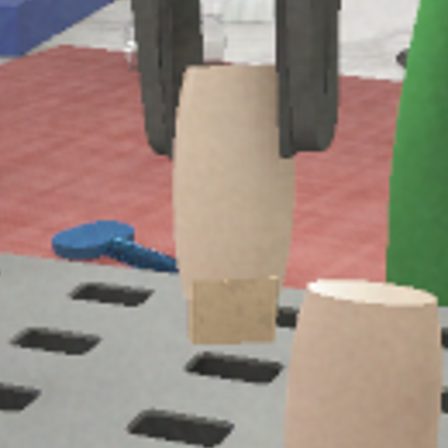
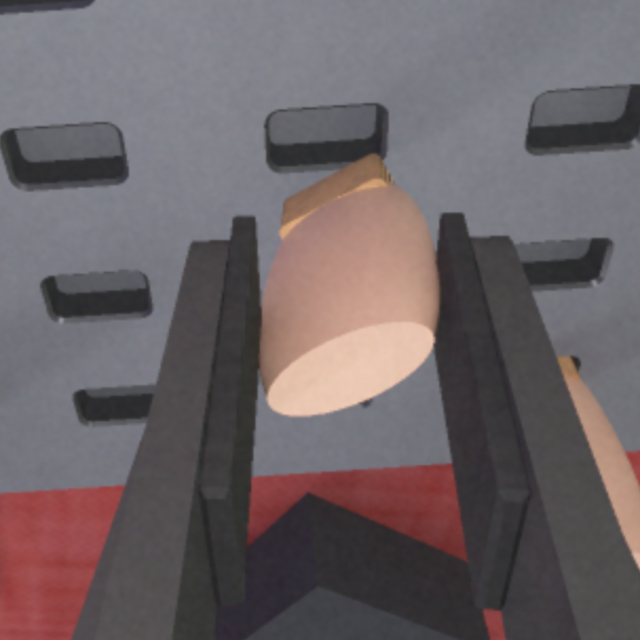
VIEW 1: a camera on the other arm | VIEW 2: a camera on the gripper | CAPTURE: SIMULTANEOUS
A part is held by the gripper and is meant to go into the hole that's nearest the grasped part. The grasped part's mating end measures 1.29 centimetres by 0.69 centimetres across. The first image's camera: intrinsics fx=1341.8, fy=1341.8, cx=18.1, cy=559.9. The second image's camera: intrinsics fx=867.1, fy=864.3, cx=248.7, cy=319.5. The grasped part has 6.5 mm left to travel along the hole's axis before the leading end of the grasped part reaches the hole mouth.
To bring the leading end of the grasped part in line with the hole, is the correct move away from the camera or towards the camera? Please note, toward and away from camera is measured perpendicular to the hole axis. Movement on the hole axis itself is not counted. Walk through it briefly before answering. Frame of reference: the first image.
The first image: tip at [231, 341], hole at [233, 367]
The second image: tip at [341, 199], hole at [326, 139]
Let g be the gap along the axis, d the offset away from the first image's camera, and s the offset to the right in the first image
s ≈ -0.4 mm
In the first image it looks 4.0 mm out along the axis: 0.91 g + 0.41 d = 4.0
In the second image it looks 7.3 mm out along the axis: 0.52 g - 0.84 d - 0.14 s = 7.3
Solving: g = 6.5 mm, d = -4.6 mm
=> Away

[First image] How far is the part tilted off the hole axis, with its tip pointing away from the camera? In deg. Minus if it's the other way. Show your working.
If it were straight, the part would be seen about 67° from end-on
It's seen about 83° from end-on
Its back end leans 83 - 67 = 16° away from the camera, so its tip points towards the camera
=> -16

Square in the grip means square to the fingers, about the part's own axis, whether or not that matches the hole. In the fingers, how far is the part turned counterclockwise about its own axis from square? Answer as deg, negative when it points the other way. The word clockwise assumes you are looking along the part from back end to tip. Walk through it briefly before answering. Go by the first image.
Across its tip, its midline runs from [191, 342] to [271, 340]
Square in the fingers, that would run from [194, 339] to [269, 342]
So it's rolled about 28° counterclockwise
=> 28

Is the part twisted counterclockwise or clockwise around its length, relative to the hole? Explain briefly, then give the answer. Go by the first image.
Across its tip, its midline runs from [191, 342] to [271, 340]
Matched to the hole, that would run from [194, 339] to [269, 342]
So it's rolled about 28° counterclockwise
=> Counterclockwise

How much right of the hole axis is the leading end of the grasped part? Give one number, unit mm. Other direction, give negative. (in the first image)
-0.4

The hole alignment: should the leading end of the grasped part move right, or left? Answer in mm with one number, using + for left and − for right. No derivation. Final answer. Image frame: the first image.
-0.4
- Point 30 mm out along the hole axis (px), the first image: [238, 180]
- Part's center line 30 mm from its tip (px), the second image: [346, 313]
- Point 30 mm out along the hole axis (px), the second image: [359, 300]
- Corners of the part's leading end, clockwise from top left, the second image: [283, 199], [375, 151], [400, 198], [309, 243]
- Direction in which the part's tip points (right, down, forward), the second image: [0.08, -0.46, 0.88]
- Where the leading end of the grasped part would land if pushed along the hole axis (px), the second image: [335, 169]
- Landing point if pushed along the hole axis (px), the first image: [230, 379]
